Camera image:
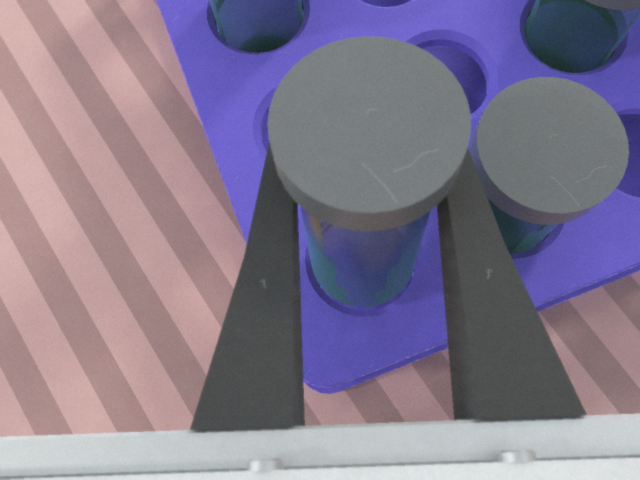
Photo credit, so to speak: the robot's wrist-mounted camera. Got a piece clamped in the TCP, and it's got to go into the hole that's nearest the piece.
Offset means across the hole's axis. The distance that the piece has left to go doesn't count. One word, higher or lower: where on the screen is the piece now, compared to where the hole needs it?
lower

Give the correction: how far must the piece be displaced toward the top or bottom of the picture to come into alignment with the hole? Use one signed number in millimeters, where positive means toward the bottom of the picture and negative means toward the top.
-1 mm

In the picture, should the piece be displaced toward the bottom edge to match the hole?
No

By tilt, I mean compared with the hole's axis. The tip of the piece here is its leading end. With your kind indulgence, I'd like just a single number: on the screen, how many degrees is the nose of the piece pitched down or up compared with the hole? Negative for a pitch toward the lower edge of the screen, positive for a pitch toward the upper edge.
-4°

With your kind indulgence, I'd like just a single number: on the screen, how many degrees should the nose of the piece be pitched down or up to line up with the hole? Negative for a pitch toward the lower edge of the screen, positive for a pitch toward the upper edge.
+4°

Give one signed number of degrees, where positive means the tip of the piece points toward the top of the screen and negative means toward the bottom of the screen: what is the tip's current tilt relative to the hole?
-4
